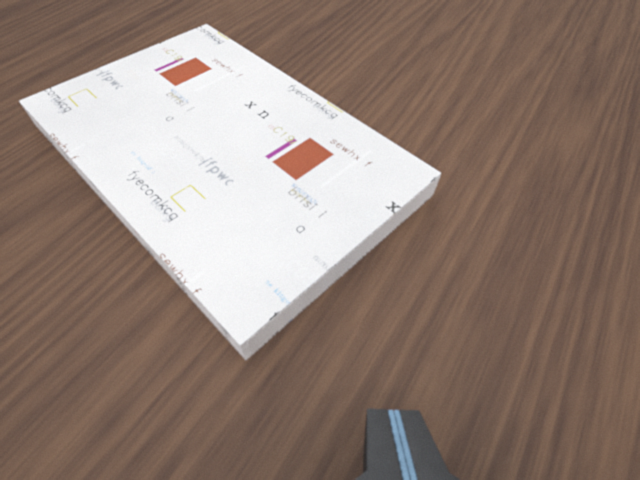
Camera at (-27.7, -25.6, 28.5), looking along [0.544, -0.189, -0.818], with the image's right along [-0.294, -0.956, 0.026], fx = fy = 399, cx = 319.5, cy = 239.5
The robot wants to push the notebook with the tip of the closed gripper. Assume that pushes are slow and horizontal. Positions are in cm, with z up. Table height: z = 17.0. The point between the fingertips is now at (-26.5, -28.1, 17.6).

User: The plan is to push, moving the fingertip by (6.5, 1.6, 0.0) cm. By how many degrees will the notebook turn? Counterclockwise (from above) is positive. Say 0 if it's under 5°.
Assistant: 0

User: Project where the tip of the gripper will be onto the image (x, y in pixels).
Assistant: (272, 242)
